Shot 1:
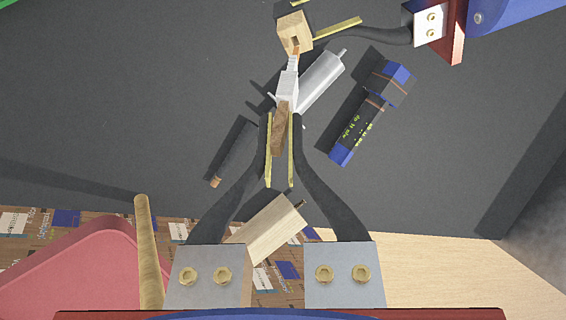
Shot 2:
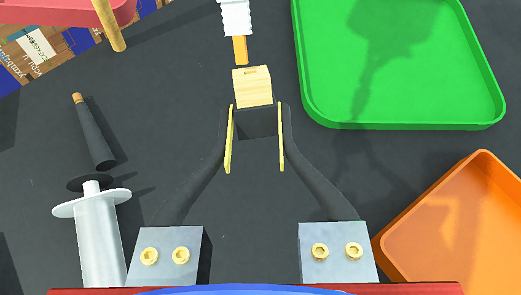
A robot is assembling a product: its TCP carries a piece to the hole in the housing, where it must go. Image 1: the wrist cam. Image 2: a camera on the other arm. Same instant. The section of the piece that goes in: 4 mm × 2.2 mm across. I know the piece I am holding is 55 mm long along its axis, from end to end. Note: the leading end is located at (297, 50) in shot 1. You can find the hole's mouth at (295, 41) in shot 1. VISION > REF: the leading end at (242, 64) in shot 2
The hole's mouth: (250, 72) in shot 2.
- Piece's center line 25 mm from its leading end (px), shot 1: (288, 89)
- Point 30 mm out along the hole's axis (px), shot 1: (295, 85)
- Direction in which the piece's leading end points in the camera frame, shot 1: [0.15, -0.78, 0.61]
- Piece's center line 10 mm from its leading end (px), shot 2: (238, 34)
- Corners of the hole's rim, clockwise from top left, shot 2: (243, 71), (256, 69), (257, 72), (244, 74)
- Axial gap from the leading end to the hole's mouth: 3.3 mm
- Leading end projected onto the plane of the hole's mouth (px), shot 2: (243, 72)
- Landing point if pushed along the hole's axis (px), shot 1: (296, 46)
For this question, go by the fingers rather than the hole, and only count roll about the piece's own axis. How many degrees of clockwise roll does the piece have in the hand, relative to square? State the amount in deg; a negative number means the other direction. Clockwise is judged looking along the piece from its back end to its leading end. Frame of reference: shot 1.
0
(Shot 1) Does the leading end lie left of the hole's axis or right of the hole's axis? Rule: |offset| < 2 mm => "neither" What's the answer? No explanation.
neither
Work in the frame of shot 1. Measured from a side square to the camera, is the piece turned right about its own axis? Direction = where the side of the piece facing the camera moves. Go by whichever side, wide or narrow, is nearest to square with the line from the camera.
No
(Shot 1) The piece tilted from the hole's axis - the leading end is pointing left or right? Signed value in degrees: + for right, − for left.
8
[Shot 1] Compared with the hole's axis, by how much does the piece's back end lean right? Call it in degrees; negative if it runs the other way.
-8
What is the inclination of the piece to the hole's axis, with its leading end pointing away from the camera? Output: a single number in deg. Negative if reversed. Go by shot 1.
-2
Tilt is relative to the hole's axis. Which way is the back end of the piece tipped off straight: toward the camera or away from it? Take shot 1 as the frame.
The back end is tipped away from the camera.
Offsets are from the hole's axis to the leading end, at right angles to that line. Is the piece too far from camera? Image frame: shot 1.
Yes
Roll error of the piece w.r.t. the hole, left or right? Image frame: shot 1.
Right
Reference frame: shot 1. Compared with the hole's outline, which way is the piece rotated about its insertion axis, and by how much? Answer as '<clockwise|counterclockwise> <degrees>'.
clockwise 18
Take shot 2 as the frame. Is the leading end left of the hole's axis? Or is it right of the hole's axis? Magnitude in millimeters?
2.4 mm left
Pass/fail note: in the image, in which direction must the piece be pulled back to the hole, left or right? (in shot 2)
Right
